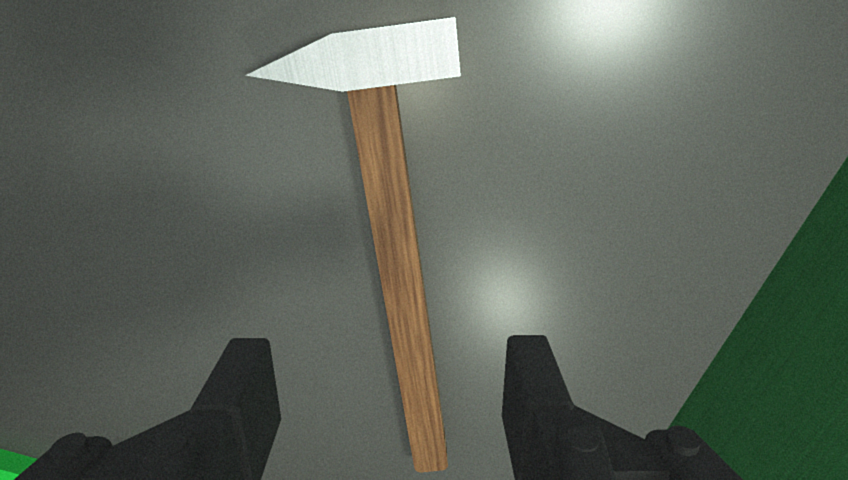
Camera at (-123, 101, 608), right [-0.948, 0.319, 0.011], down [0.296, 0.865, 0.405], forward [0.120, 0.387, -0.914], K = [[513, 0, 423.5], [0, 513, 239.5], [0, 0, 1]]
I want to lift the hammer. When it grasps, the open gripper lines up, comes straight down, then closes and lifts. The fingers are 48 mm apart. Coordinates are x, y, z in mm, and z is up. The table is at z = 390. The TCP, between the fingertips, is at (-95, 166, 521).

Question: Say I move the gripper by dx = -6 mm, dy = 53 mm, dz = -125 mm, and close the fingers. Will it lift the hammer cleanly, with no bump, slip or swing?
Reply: No
